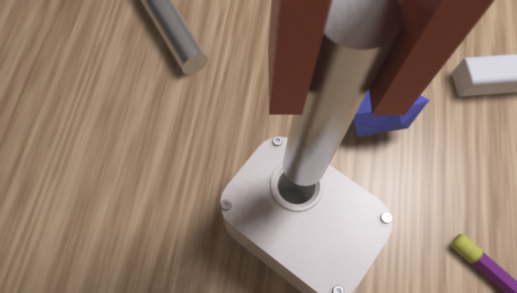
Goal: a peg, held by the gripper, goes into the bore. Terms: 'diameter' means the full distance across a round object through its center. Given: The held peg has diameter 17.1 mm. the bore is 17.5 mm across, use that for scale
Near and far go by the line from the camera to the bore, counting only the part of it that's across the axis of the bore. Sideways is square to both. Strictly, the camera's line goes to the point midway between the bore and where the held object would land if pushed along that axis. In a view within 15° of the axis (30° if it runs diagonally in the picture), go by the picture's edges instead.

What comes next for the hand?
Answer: It's lined up and straight, so guide it straight in.
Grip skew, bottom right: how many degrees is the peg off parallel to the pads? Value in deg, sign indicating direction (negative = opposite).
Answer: 0
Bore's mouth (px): (296, 184)
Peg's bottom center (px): (304, 164)
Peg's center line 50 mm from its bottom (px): (324, 107)
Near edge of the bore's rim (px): (290, 202)
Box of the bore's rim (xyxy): [277, 166, 315, 203]
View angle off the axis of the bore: 18°
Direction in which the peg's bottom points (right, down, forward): [-0.01, 0.37, 0.93]
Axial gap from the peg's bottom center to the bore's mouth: 28 mm
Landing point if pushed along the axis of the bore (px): (296, 184)
